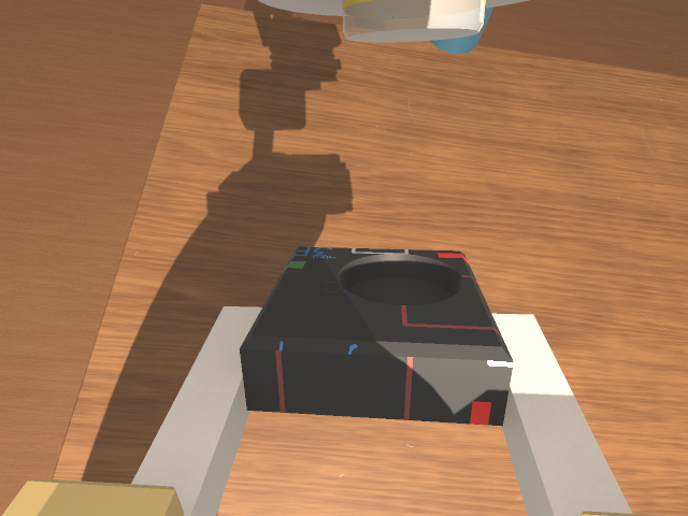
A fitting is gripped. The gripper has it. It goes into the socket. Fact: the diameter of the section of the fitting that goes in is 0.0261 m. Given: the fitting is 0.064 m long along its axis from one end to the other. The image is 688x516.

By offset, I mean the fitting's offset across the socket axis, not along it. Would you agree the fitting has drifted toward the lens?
Yes
